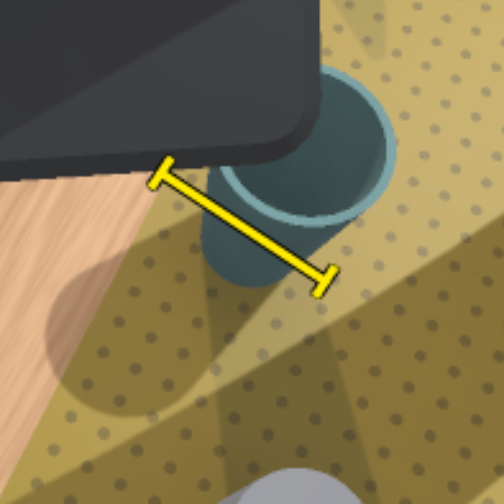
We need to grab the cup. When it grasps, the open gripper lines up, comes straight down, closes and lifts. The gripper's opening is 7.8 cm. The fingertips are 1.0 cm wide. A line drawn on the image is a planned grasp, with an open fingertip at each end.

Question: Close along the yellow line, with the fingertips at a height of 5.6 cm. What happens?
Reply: It's held firmly, and lifts cleanly.
